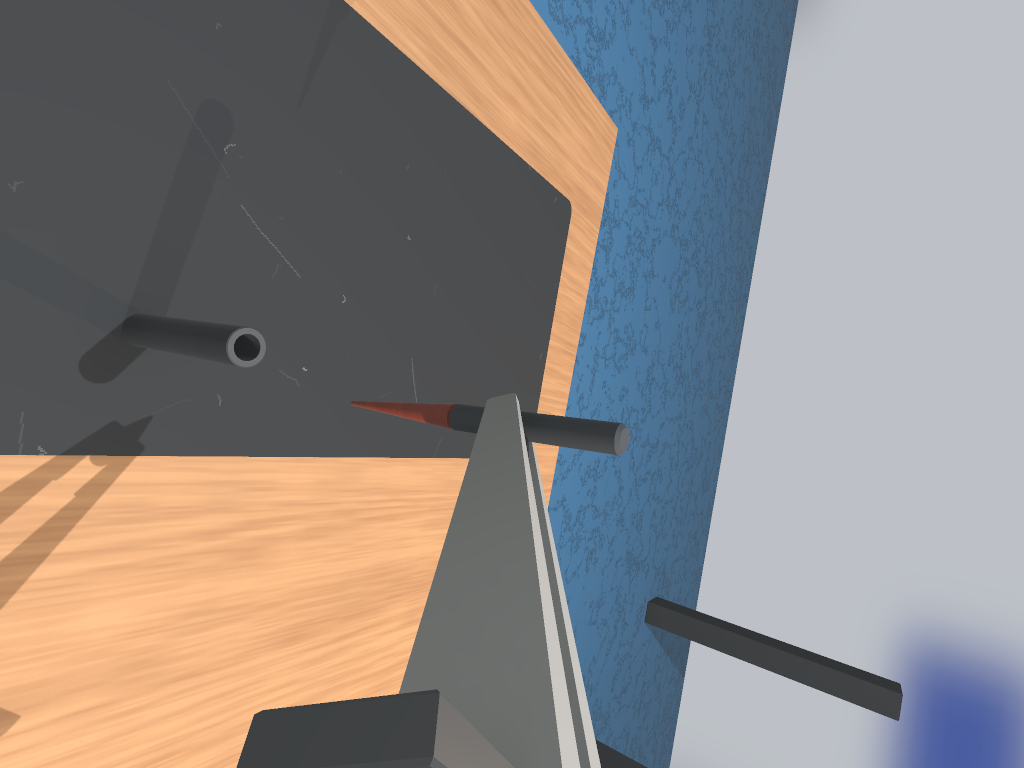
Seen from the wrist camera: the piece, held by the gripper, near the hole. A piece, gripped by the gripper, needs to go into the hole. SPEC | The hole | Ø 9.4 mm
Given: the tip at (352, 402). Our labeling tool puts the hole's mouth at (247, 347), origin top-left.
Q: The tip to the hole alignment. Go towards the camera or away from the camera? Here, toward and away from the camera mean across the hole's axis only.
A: Towards

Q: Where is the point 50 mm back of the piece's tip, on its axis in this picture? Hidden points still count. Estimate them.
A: (463, 417)

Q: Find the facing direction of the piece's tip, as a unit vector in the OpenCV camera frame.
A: [-0.83, -0.07, 0.55]

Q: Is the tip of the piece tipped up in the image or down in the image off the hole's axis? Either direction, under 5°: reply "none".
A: none

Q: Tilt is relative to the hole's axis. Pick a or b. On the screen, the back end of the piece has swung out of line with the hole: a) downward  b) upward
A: b

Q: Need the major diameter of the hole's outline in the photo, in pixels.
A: 27 px

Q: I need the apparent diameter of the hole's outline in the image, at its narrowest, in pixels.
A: 26 px

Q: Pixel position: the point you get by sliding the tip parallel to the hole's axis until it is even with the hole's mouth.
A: (304, 392)
